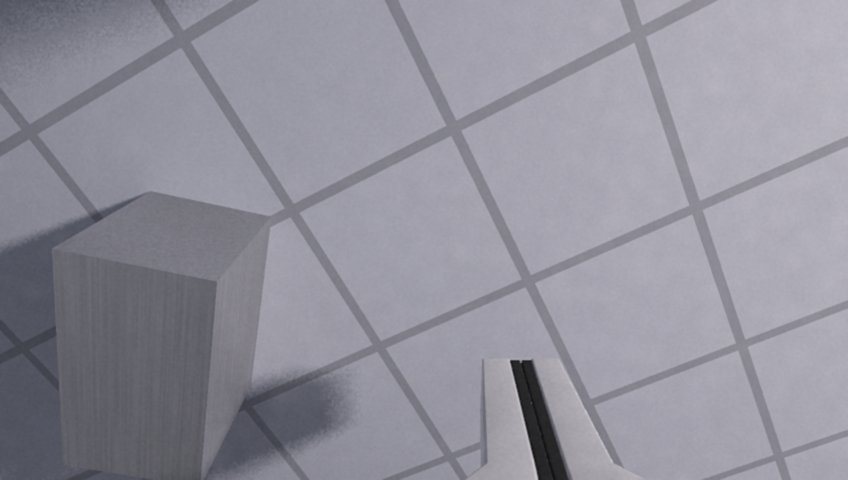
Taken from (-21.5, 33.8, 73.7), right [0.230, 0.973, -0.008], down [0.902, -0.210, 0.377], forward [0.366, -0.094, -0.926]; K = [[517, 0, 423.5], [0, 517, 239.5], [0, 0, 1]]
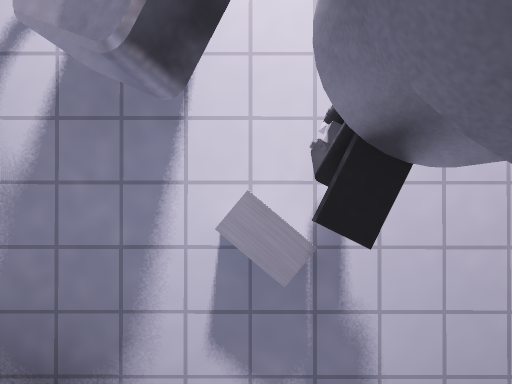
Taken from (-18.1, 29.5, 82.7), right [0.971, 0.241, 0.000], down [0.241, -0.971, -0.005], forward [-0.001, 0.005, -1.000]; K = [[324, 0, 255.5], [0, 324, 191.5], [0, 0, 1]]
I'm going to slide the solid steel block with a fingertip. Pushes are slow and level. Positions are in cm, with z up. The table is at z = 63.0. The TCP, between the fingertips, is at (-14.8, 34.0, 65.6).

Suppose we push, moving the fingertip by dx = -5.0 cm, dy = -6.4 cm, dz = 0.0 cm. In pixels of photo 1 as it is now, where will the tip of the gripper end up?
(93, 227)

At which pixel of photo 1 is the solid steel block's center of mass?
(174, 332)

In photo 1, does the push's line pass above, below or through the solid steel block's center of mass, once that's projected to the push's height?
Above it

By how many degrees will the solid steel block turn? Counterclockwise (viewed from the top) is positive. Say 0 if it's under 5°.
55
